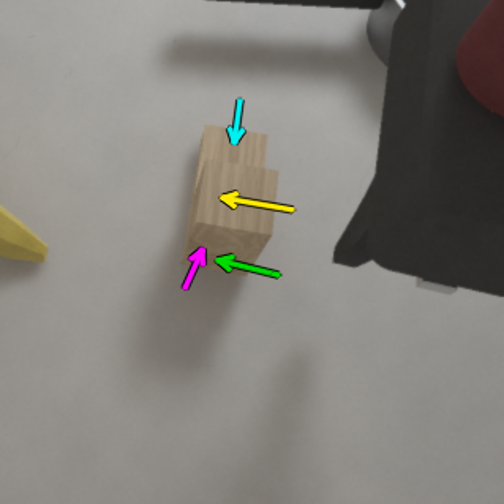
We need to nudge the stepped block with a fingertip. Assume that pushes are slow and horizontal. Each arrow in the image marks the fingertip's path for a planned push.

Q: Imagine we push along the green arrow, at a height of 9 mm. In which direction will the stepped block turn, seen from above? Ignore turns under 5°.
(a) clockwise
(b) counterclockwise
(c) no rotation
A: a
